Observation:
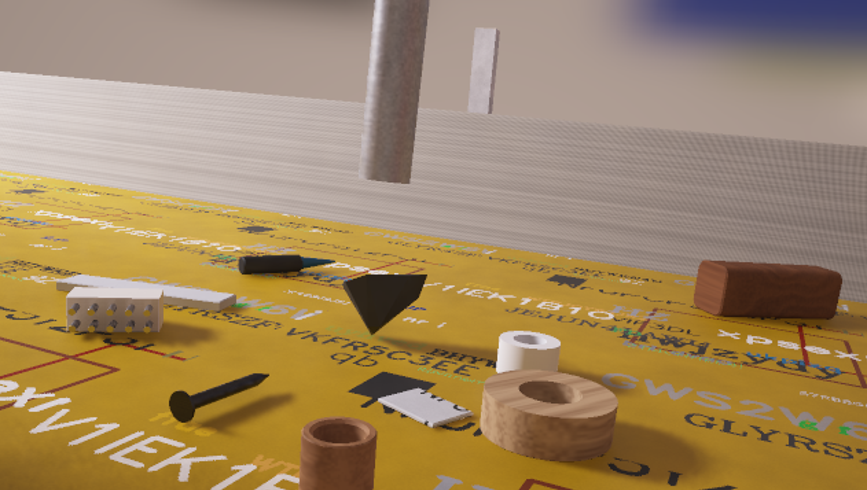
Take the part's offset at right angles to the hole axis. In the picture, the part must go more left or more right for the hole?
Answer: More left
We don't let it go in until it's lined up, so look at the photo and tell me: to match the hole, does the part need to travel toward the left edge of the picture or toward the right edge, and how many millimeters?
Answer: Toward the left edge, 7.7 mm
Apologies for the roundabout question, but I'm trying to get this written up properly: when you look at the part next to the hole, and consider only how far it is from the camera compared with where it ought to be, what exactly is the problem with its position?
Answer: It's too close to the camera
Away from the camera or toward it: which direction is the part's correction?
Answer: Away from the camera.
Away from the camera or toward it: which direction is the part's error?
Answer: Toward the camera.
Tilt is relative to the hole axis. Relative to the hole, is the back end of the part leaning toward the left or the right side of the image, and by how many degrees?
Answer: Toward the right side, 2 degrees
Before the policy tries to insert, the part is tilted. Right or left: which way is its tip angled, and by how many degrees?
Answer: Left, 2 degrees
